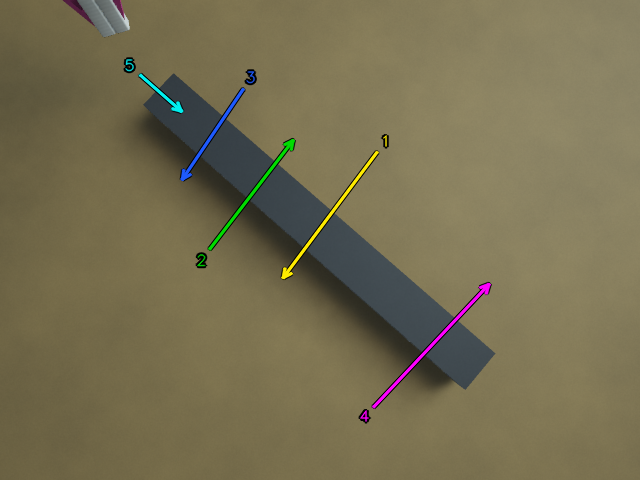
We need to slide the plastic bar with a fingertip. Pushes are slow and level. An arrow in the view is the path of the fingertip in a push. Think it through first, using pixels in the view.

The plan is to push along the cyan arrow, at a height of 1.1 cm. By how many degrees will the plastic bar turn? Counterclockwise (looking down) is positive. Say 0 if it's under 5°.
Center of mass: (313, 227)
Path: (140, 75) to (181, 111)
The line of the push goes through the center of mass.
That leaves almost no lever to turn it.
Answer: 0
